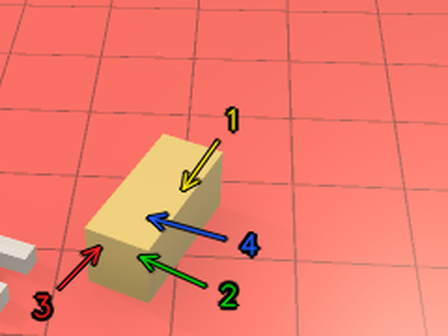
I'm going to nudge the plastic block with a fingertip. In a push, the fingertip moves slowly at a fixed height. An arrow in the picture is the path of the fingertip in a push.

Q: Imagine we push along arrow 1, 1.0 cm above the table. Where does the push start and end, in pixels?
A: From (217, 141) to (183, 189)

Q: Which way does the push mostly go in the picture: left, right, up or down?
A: down

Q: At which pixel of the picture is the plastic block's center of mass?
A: (156, 215)

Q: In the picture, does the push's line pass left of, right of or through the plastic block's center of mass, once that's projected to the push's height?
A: Through it

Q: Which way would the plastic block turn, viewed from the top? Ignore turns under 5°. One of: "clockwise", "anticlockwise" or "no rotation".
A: no rotation
